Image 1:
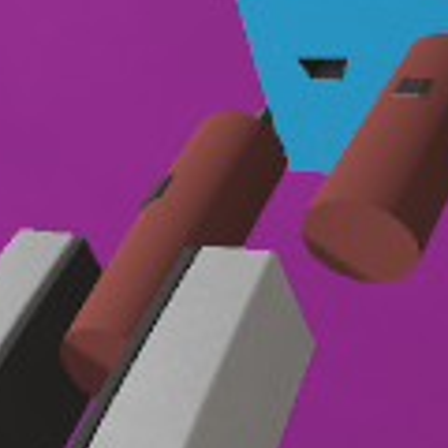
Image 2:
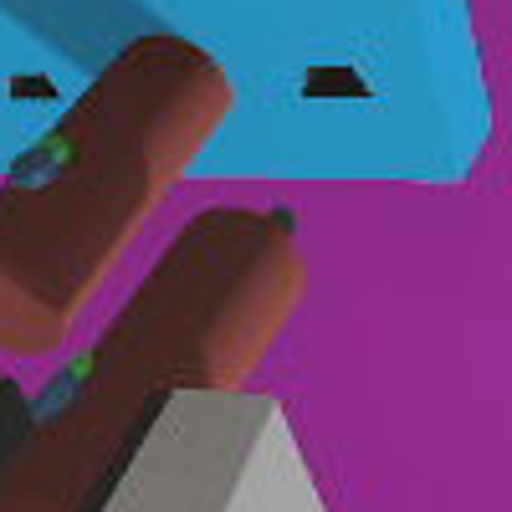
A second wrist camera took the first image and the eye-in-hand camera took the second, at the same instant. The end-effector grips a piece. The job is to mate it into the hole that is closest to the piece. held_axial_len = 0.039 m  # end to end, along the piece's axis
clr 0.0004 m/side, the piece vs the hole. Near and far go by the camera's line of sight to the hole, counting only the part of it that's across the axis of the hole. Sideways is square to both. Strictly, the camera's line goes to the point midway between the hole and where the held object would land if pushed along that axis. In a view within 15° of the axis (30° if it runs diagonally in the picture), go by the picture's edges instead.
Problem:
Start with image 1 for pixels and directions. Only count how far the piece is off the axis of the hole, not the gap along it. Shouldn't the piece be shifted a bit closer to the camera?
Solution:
No
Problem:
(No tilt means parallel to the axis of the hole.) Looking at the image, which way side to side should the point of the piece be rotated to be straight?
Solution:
Right
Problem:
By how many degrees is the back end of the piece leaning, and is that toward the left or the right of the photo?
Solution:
2.4°, toward the right.
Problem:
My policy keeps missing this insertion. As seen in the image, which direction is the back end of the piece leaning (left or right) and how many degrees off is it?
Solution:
Right, 2.4 degrees
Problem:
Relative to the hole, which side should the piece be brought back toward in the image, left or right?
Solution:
Right
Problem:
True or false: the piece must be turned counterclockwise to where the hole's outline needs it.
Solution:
False
